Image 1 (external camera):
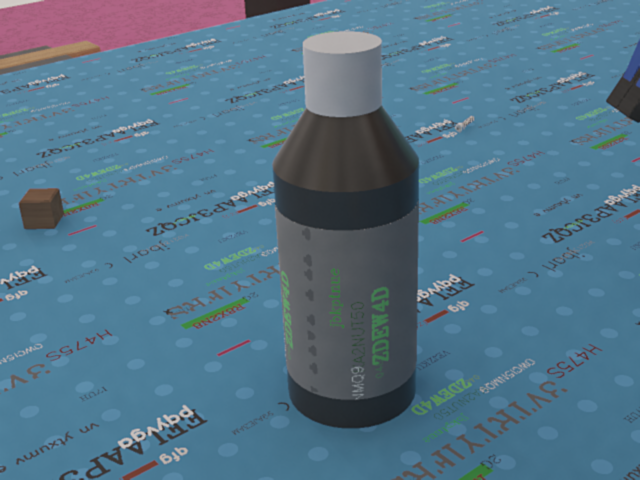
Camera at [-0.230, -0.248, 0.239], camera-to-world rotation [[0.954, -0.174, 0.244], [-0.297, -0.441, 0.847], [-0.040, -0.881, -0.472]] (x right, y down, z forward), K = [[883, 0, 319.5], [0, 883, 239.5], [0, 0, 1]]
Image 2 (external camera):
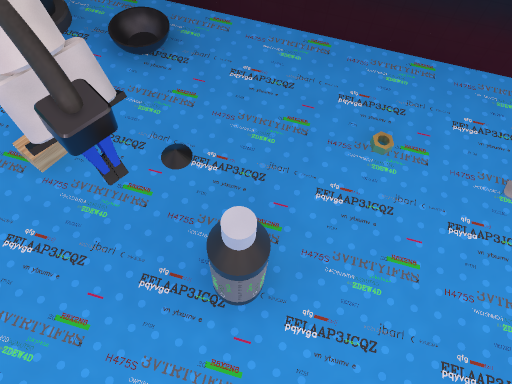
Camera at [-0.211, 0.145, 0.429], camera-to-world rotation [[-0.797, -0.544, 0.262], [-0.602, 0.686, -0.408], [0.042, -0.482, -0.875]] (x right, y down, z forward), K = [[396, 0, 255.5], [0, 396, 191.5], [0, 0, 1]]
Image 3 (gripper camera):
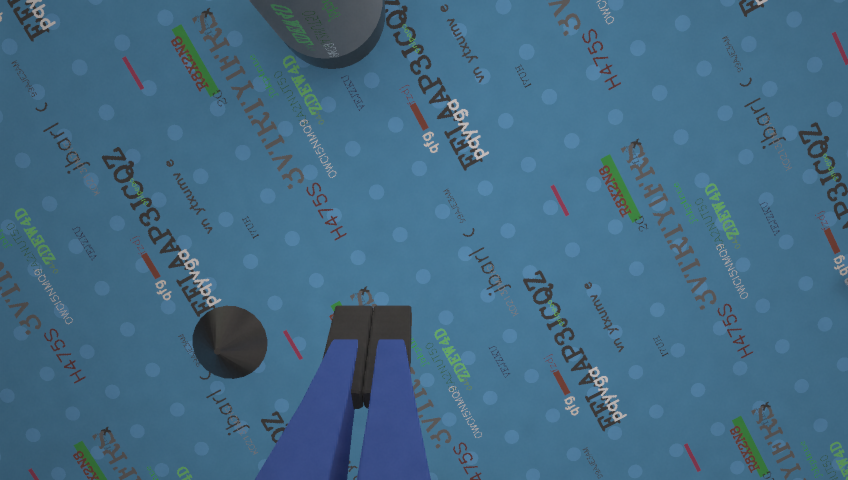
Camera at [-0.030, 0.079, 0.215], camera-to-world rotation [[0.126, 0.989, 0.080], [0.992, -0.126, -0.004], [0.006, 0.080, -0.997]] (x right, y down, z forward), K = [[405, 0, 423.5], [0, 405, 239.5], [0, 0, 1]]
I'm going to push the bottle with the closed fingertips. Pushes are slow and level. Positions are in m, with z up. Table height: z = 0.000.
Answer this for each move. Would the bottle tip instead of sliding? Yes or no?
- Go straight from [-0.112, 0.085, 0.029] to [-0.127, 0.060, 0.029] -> No
